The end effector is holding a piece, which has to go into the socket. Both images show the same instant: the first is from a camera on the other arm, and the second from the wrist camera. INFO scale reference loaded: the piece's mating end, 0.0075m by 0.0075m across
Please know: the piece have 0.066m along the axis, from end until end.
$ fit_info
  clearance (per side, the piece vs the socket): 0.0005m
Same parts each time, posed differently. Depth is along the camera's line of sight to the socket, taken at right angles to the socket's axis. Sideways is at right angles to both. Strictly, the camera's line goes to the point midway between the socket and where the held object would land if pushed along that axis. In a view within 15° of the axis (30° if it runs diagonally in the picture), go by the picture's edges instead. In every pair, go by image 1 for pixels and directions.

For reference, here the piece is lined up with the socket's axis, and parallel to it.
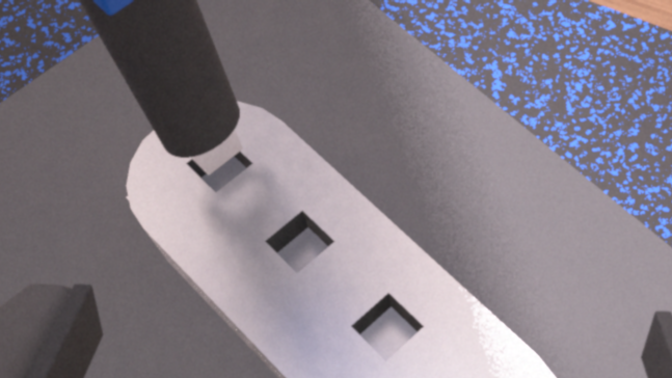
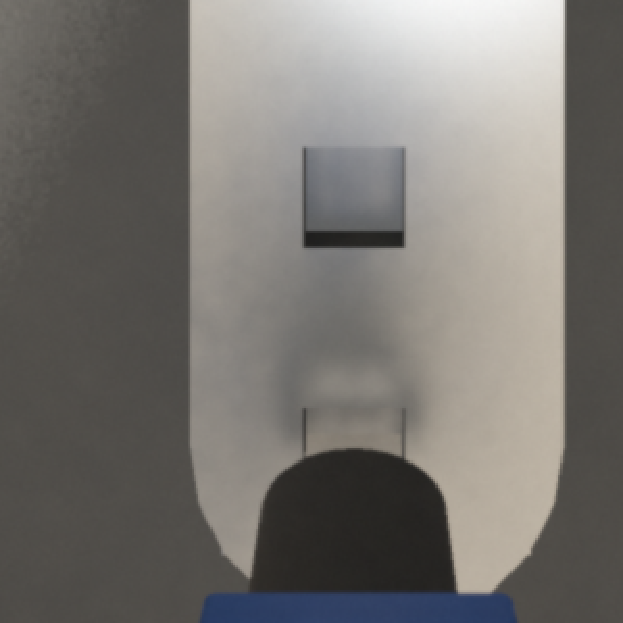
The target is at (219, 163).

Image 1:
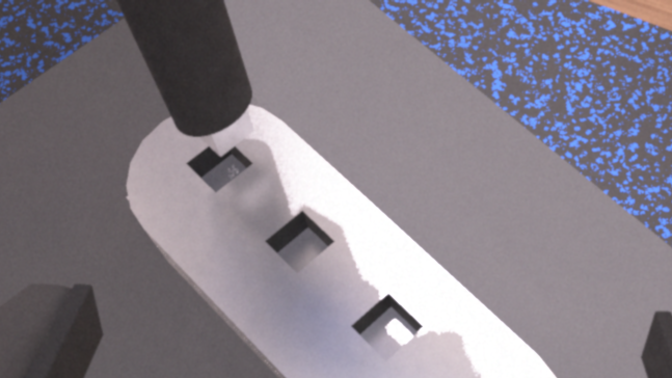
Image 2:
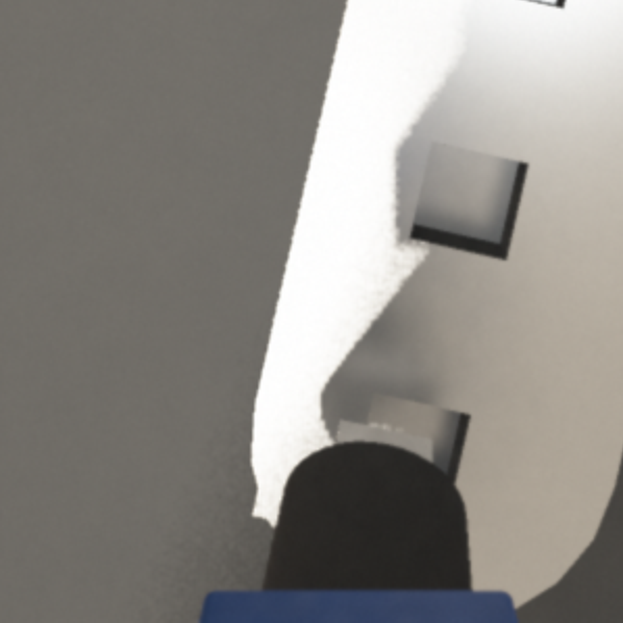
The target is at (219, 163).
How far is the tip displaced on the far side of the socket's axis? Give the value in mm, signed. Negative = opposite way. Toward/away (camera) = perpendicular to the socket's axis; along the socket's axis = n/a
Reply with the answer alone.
1.0
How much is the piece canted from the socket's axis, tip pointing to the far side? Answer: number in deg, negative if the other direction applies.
-2
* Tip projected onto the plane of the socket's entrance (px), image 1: (233, 152)
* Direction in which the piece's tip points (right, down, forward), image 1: [-0.01, 0.42, 0.91]
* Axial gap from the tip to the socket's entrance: 6.5 mm

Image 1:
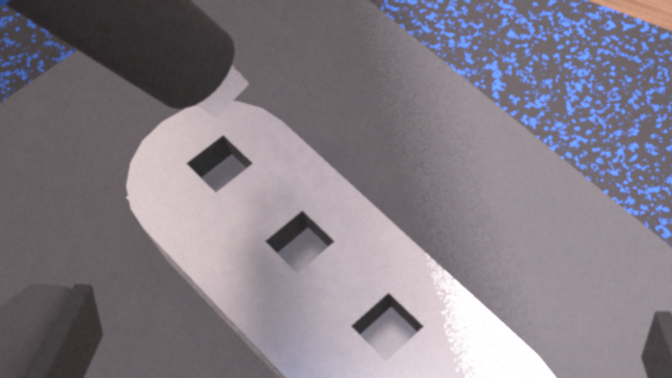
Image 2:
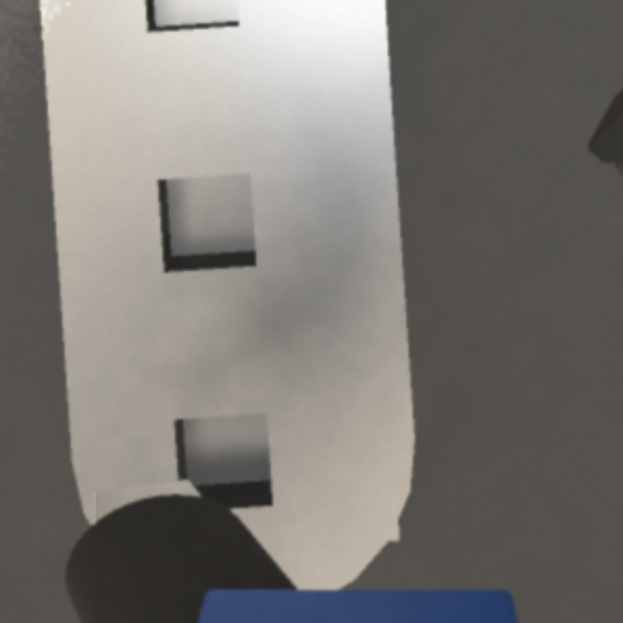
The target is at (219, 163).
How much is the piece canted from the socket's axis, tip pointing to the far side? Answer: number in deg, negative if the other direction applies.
8
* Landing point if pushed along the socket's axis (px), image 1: (247, 154)
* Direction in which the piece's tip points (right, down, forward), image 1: [0.23, 0.12, 0.97]
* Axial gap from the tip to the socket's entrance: 19.3 mm

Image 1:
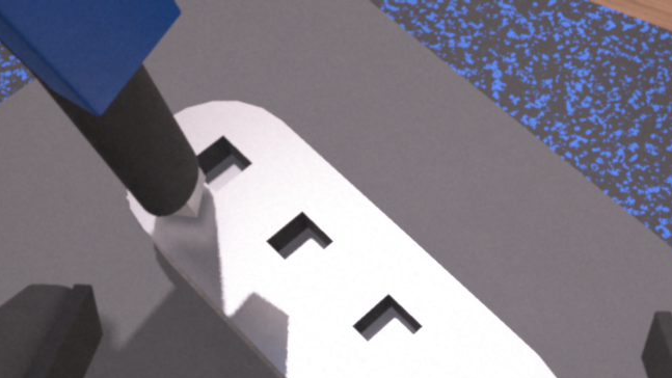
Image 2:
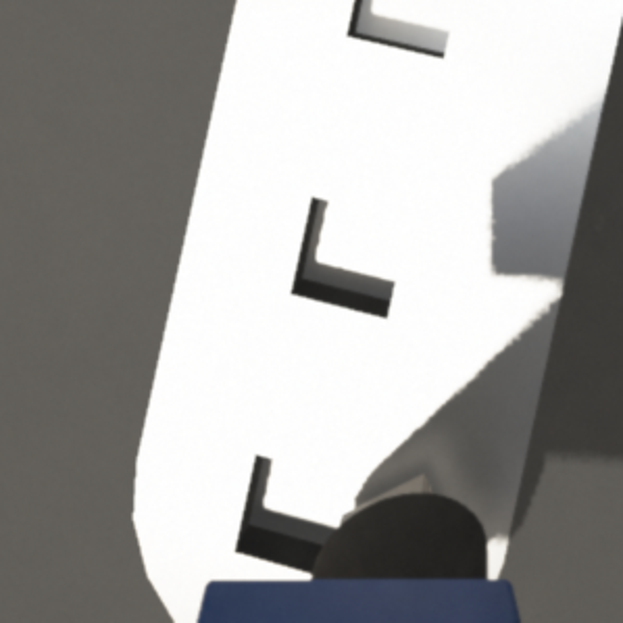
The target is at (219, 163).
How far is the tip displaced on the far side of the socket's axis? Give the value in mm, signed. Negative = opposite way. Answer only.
-3.9
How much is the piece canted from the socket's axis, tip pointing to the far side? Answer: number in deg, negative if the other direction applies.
4
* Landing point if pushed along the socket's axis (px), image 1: (183, 201)
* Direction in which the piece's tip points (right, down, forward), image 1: [0.00, 0.32, 0.95]
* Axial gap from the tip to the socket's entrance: 1.9 mm

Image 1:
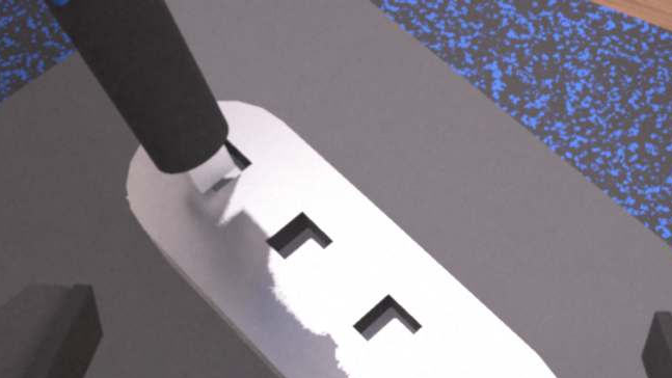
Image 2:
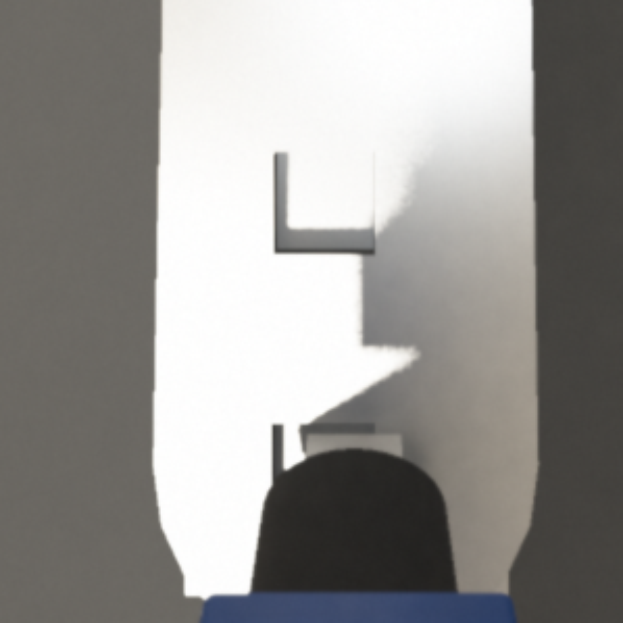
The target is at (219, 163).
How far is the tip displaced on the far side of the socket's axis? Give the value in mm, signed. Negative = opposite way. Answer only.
-0.7
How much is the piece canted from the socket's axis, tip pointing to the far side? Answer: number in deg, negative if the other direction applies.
-8
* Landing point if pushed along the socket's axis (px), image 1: (208, 172)
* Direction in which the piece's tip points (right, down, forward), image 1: [0.11, 0.48, 0.87]
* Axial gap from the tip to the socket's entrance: 0.7 mm

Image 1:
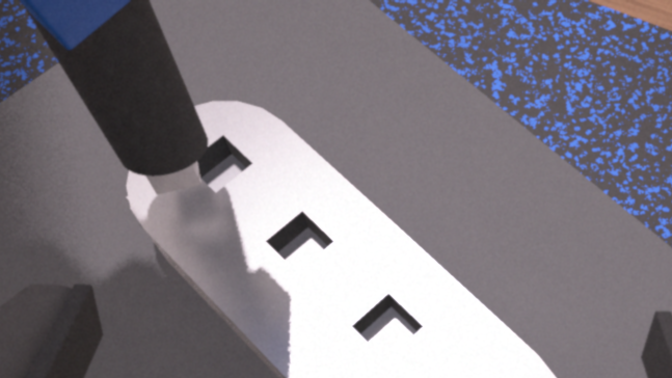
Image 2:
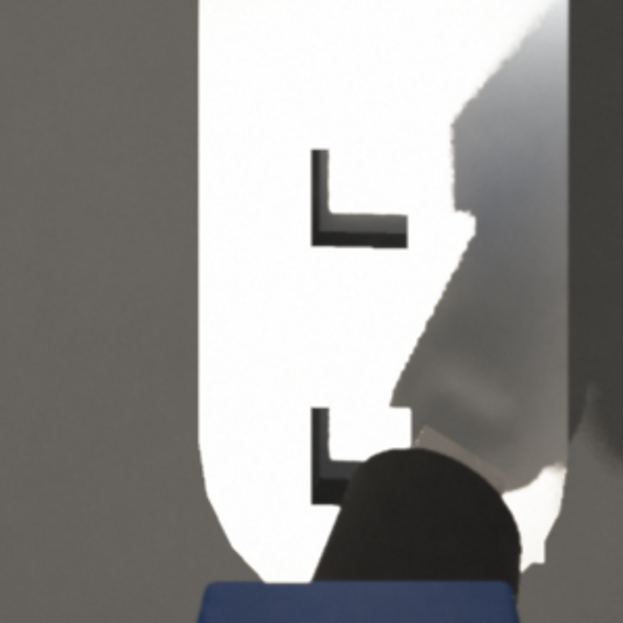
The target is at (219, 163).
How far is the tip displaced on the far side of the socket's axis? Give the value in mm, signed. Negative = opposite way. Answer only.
-1.9
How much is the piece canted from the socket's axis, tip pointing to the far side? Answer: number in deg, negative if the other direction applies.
0
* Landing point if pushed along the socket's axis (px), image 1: (186, 188)
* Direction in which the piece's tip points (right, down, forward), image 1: [-0.02, 0.40, 0.92]
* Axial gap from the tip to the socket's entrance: 5.5 mm
